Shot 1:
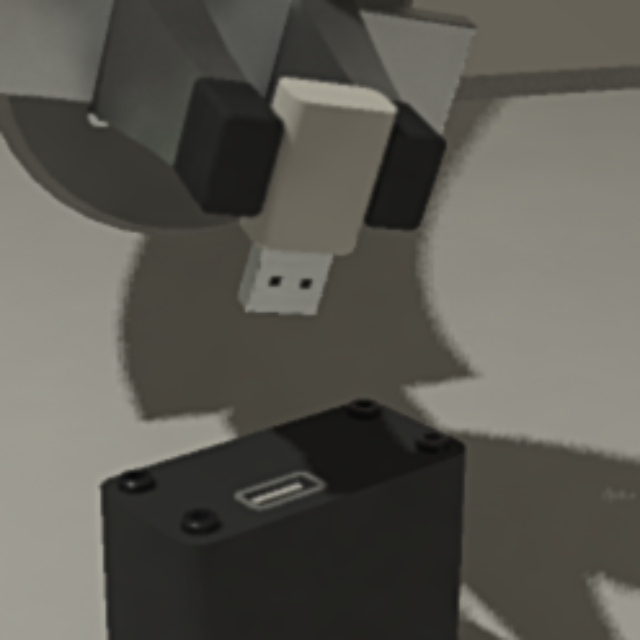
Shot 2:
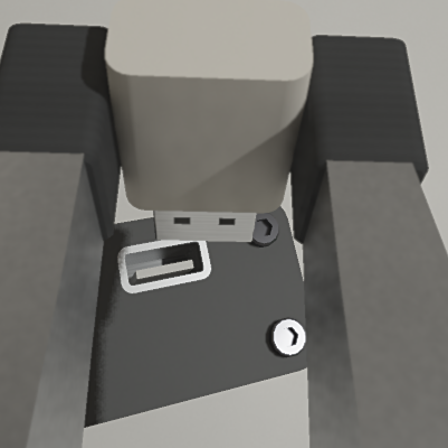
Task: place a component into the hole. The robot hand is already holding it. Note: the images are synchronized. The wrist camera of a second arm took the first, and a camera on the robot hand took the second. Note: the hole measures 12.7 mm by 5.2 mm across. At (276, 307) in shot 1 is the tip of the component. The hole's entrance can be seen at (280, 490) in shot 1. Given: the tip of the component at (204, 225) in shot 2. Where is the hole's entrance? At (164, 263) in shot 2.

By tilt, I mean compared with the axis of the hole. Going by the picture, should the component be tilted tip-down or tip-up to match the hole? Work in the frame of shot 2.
tip-up
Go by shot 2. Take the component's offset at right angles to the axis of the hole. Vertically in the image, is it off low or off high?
Low
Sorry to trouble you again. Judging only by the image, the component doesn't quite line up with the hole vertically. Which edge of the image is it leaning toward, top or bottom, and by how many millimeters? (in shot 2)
Bottom, 1.0 mm
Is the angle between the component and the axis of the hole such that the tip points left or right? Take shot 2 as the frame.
Right
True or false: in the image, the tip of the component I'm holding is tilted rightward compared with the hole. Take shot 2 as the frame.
True
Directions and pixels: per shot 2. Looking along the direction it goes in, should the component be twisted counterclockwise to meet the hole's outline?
Yes.
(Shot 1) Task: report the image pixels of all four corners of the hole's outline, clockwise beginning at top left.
(239, 495), (301, 474), (321, 485), (259, 507)
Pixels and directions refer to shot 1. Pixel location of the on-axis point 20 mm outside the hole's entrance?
(280, 376)
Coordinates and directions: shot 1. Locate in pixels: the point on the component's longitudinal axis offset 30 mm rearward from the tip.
(327, 132)
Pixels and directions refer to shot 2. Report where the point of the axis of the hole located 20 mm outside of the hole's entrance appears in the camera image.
(186, 236)
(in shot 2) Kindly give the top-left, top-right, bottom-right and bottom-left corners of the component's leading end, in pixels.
(157, 208), (251, 210), (252, 242), (155, 240)
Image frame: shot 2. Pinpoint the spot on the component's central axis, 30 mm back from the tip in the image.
(209, 79)
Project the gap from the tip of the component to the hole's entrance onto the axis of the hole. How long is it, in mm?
31.4 mm
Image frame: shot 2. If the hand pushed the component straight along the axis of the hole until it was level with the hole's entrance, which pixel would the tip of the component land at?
(166, 269)
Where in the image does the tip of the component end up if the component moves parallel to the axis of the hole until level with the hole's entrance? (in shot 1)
(276, 488)
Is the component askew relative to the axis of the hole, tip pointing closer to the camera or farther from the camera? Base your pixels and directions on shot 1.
Farther
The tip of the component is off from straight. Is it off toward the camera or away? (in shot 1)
away
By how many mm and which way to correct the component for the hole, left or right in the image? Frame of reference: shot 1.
0.7 mm right
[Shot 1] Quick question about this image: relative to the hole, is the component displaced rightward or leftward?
It's displaced leftward.
